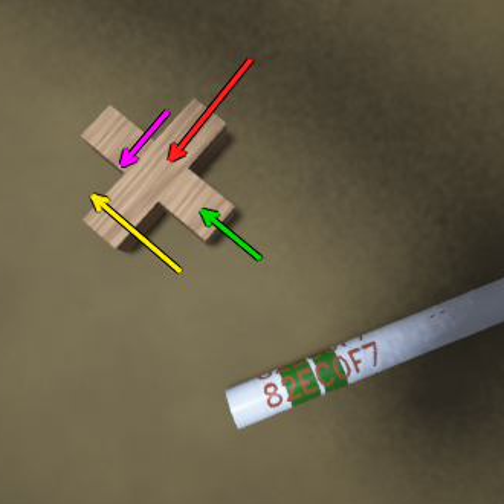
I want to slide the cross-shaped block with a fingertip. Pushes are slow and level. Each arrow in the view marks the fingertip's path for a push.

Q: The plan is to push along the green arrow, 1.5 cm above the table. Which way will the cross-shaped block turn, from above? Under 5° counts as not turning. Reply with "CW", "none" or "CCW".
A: none
